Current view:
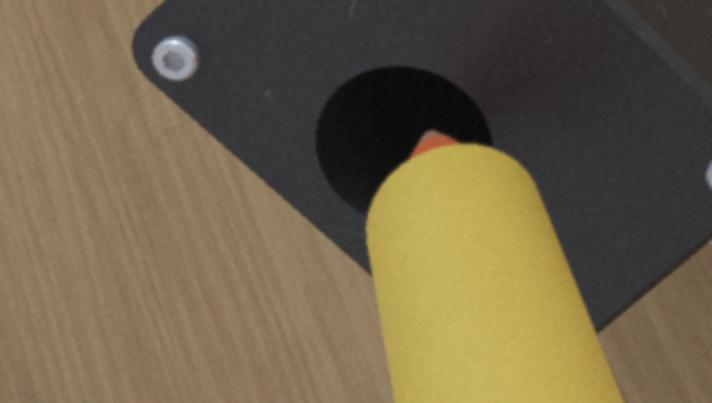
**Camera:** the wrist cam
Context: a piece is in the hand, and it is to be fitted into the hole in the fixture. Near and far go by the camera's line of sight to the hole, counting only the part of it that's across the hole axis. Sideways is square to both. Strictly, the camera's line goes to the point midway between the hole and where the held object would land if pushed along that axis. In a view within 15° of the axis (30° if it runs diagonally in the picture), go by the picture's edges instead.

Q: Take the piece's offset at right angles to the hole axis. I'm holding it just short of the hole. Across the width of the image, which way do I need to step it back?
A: To the left.
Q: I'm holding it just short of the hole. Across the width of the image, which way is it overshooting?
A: To the right.
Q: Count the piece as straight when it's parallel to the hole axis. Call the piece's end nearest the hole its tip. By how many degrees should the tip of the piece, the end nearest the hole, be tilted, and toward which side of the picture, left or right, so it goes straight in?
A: 17° to the right
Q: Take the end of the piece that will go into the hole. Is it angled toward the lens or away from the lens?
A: Away from the lens
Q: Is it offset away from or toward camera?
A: Toward
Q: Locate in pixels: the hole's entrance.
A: (404, 147)
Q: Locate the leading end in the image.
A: (431, 138)
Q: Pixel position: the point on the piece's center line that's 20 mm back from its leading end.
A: (454, 217)
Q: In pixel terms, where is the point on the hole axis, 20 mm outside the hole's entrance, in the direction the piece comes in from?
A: (355, 234)
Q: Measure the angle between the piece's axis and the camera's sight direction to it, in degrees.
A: 25
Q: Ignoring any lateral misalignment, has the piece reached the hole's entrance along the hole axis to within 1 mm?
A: yes
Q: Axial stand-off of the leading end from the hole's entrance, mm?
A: 0.4 mm
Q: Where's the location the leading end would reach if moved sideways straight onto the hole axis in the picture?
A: (403, 149)
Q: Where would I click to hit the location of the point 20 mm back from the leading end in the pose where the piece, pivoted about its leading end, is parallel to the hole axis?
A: (385, 224)
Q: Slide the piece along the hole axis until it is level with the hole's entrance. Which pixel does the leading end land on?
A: (432, 136)
